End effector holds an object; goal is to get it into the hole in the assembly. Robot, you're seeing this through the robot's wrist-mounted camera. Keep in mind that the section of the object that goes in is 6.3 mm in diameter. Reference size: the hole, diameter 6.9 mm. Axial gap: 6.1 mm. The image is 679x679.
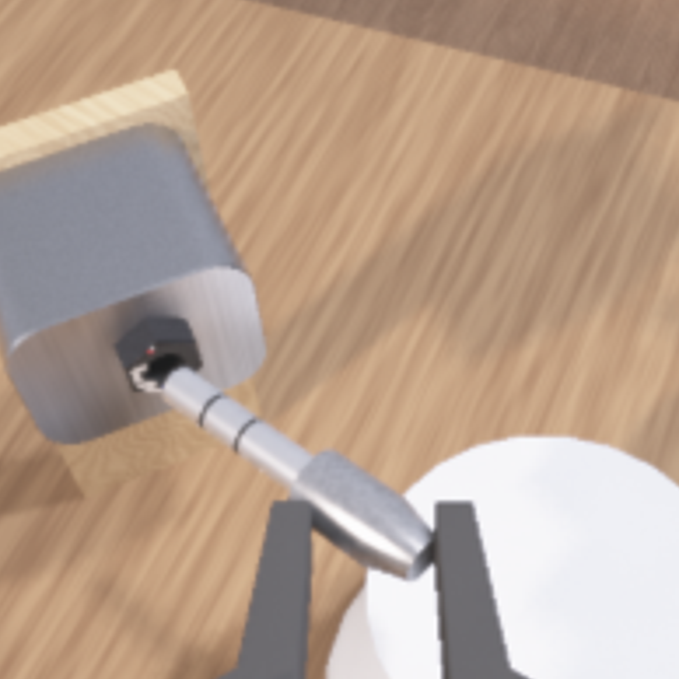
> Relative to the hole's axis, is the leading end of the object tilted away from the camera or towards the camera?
Away
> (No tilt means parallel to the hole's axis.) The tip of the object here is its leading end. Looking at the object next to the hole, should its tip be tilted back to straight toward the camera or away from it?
Its tip should be tilted back toward the camera.
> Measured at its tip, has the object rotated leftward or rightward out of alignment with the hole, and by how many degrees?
Leftward, 25°
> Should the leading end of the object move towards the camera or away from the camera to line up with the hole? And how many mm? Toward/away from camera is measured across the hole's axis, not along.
Away, 3 mm
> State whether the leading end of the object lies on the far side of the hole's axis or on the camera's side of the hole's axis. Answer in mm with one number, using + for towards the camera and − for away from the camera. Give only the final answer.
3
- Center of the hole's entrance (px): (164, 368)
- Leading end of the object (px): (173, 383)
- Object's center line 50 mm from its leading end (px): (420, 557)
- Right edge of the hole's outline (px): (184, 360)
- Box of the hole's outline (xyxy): [144, 353, 185, 382]
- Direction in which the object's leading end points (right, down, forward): [-0.74, -0.52, 0.42]
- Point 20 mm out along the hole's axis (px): (206, 464)
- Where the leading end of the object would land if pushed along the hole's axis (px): (161, 355)
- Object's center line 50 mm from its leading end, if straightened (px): (292, 657)
